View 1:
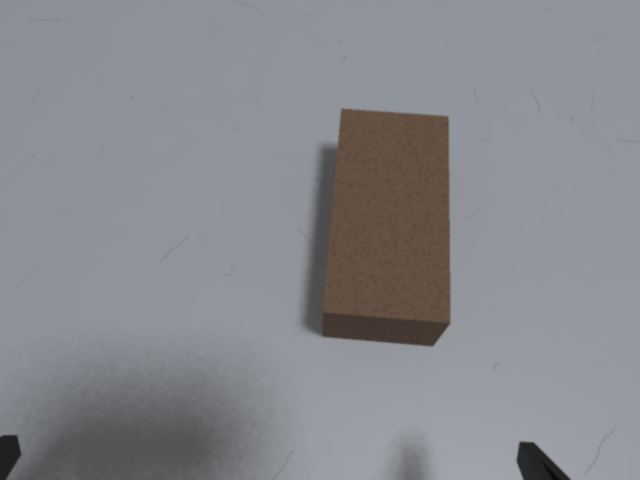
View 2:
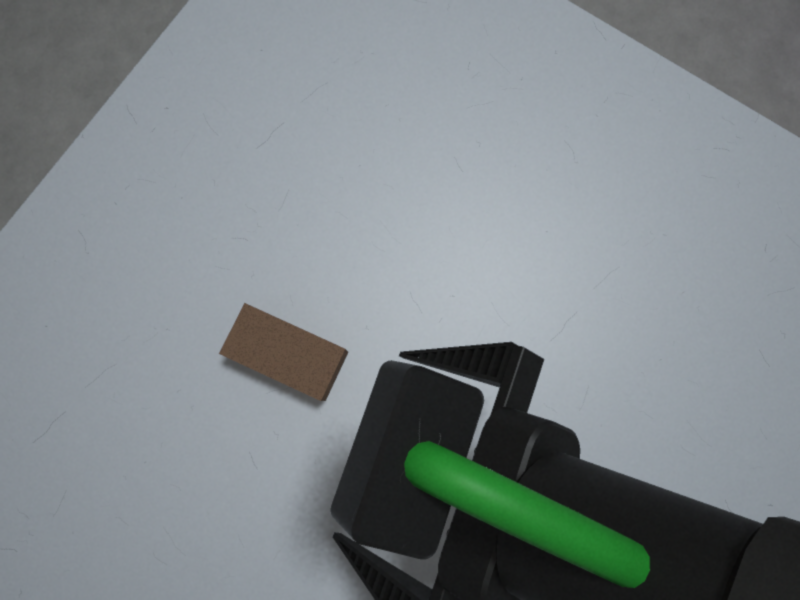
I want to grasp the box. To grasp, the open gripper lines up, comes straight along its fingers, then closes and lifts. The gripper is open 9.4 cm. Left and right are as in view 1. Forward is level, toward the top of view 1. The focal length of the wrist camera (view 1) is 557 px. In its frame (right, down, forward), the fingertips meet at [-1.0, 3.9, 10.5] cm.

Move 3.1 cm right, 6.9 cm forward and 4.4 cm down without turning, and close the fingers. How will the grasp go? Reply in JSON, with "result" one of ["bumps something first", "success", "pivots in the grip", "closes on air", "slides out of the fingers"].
{"result": "success"}

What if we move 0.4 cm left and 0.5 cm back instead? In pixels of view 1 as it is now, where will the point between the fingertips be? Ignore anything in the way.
[244, 479]

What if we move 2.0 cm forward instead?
[271, 343]

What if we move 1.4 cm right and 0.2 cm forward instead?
[343, 436]

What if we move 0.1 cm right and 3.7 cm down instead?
[283, 460]

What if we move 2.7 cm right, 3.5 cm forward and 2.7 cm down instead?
[384, 311]

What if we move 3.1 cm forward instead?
[273, 290]

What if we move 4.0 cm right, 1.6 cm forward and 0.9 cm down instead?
[461, 371]
